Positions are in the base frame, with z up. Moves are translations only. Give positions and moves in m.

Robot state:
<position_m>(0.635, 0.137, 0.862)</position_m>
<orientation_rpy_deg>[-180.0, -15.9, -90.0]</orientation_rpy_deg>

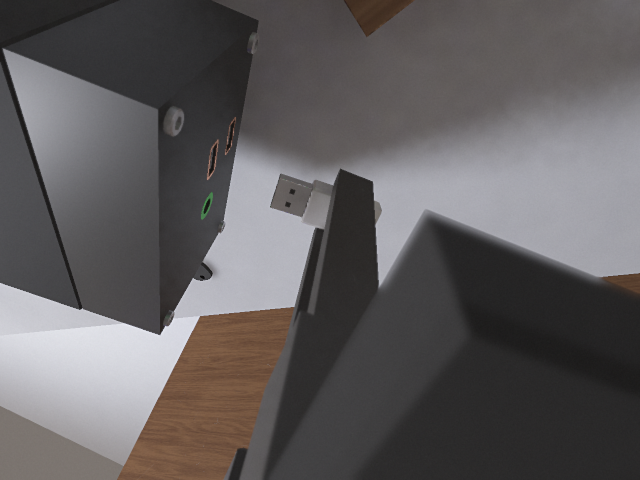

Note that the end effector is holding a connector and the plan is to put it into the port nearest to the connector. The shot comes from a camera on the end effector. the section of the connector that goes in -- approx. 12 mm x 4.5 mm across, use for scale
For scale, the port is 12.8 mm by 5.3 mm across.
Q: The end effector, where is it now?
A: (0.635, 0.137, 0.862)
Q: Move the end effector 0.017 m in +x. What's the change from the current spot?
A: (0.017, 0.000, 0.000)
